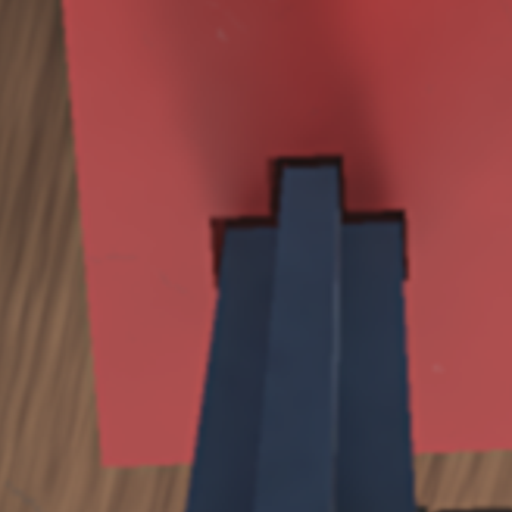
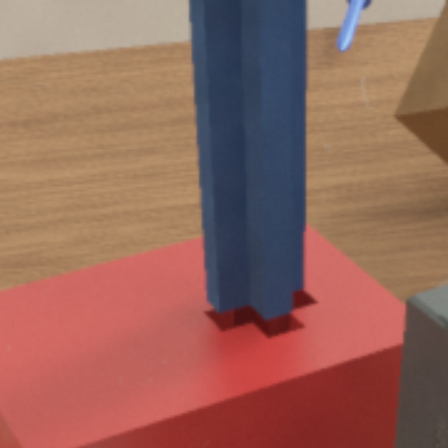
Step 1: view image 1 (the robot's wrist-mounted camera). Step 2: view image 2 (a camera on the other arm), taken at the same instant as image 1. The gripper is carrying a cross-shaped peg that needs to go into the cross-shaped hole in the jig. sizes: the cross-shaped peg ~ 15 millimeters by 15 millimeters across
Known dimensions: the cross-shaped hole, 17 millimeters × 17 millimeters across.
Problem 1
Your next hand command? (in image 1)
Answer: It's lined up and straight, so guide it straight in.
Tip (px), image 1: (315, 251)
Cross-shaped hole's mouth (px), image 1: (309, 249)
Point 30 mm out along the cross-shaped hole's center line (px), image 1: (302, 383)
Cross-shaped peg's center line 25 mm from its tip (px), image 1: (310, 361)
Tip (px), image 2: (255, 294)
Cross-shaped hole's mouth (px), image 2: (261, 307)
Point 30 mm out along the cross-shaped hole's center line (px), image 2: (257, 114)
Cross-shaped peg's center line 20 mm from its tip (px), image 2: (252, 169)
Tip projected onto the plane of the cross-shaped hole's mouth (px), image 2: (256, 306)
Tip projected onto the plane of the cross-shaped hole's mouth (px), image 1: (315, 242)

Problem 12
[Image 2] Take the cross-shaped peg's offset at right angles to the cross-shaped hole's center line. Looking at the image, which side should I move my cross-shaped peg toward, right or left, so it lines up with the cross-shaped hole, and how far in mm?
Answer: Right, 0.8 mm
